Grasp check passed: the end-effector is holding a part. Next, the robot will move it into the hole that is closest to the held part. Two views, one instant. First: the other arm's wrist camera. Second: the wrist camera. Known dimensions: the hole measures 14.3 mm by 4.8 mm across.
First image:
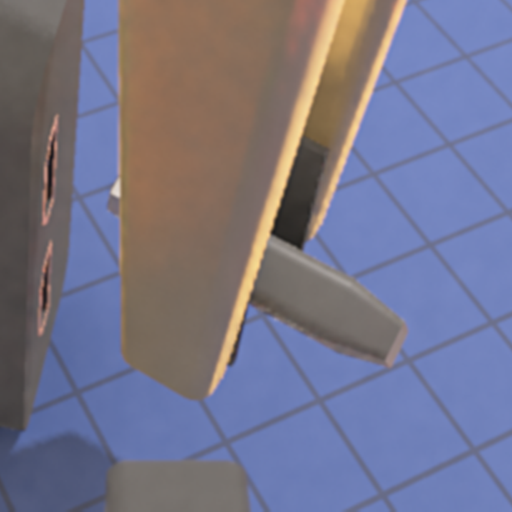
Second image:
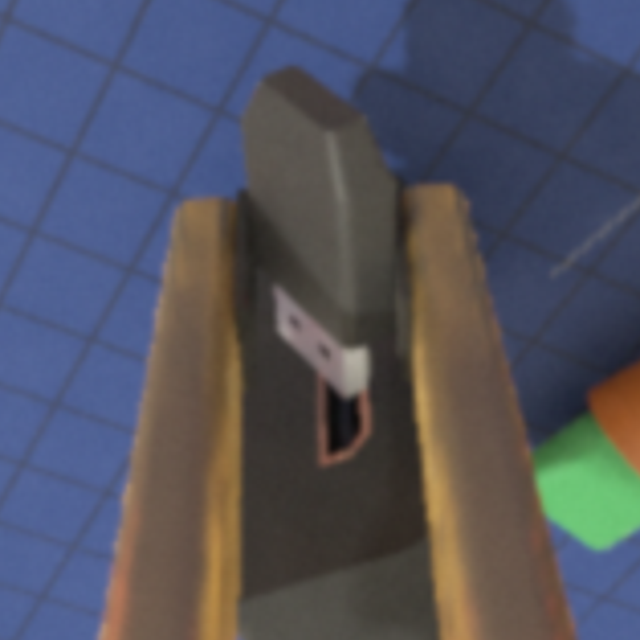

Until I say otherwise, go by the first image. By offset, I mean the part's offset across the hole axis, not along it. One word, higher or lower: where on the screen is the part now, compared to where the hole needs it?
lower
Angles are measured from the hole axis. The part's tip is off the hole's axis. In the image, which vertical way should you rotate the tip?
Down
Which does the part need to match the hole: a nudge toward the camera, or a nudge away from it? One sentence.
It needs a nudge away from the camera.
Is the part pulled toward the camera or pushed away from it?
pulled
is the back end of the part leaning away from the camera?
no
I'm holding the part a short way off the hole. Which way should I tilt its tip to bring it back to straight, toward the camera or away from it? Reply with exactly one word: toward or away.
toward
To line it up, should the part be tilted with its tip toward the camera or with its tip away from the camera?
Tilt it 14° with its tip toward the camera.
